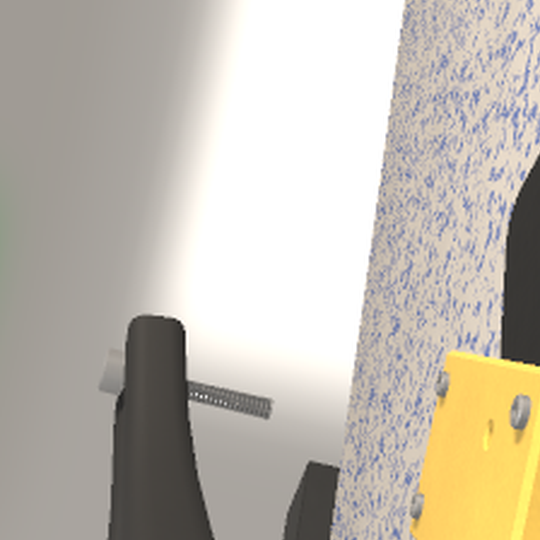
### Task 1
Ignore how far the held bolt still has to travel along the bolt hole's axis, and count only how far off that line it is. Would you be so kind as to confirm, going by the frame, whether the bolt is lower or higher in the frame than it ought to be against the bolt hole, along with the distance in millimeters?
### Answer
Lower, 3.1 mm

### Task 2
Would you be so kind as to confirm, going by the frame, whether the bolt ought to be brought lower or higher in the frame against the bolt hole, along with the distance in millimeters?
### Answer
Higher, 3.1 mm

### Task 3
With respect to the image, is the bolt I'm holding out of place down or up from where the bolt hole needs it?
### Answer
down

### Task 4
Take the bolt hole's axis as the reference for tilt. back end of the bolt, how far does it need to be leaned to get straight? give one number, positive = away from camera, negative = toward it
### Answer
+6°

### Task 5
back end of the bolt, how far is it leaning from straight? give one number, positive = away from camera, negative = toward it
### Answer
-6°
